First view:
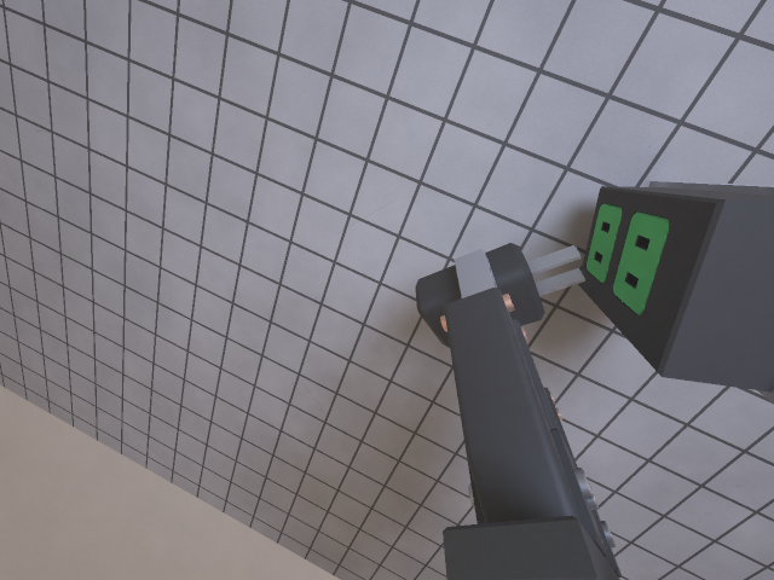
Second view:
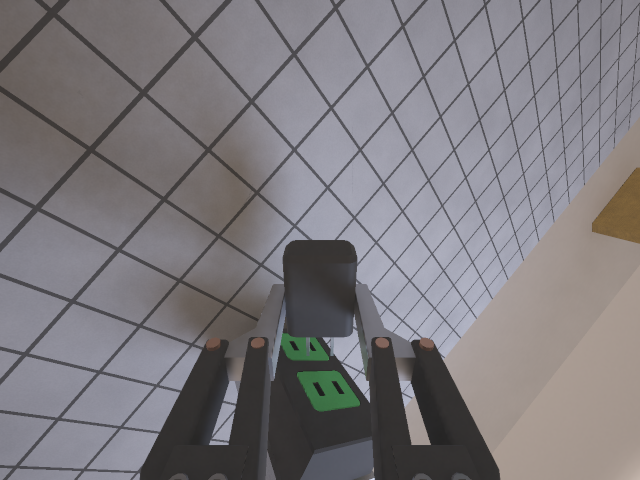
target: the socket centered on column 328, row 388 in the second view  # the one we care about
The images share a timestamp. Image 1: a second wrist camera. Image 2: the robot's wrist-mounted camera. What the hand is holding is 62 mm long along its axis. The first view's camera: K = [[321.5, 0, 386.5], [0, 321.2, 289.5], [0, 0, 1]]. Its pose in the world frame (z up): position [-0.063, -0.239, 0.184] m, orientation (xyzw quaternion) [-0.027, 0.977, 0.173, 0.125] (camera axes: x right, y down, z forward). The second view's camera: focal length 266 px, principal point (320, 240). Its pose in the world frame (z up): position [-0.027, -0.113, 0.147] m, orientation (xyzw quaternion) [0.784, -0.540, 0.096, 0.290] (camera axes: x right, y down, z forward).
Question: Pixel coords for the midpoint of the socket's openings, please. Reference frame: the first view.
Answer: (636, 261)

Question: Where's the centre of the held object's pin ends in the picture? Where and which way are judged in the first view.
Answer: (580, 263)

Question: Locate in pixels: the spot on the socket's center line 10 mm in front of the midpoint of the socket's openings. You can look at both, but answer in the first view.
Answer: (602, 259)

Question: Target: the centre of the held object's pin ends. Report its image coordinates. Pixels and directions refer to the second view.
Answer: (319, 351)

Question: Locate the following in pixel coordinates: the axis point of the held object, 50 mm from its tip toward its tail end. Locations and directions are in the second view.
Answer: (319, 271)

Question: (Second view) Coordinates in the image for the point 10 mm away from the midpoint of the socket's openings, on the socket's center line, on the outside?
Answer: (336, 372)

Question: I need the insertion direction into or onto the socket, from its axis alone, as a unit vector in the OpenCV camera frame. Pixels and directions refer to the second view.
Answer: [-0.40, 0.90, 0.16]

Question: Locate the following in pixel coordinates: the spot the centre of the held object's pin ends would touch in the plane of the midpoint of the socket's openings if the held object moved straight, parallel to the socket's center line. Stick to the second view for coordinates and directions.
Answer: (310, 370)

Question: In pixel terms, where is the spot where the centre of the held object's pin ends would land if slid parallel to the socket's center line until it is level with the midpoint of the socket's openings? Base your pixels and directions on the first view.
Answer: (618, 265)

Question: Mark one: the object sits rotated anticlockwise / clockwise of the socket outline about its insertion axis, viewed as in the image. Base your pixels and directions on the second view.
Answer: clockwise

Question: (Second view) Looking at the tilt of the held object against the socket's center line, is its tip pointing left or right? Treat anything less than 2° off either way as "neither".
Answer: Right

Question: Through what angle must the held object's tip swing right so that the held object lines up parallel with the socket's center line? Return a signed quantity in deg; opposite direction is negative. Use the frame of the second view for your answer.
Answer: -17

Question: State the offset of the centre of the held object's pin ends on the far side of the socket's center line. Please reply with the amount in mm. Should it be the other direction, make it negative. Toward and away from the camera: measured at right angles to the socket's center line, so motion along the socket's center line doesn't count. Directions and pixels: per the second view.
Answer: 5

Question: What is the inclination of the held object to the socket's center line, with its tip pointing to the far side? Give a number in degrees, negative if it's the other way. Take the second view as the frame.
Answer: 21

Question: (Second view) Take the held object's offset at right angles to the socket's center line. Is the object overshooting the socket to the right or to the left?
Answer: left

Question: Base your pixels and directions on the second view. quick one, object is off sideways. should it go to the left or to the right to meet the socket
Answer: to the right

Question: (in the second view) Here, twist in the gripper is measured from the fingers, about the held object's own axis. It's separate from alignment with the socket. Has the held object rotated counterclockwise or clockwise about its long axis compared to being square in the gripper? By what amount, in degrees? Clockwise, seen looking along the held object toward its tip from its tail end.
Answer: 0°

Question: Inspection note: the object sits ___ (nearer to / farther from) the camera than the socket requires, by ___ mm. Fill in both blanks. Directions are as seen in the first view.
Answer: Farther from, 13 mm

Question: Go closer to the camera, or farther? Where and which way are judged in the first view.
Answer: Closer.

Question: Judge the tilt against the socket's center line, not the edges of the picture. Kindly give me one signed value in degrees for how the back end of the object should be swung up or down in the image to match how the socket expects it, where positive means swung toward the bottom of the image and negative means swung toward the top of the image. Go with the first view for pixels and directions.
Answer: -27°

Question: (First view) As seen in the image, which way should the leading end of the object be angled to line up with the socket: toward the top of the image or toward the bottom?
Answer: bottom
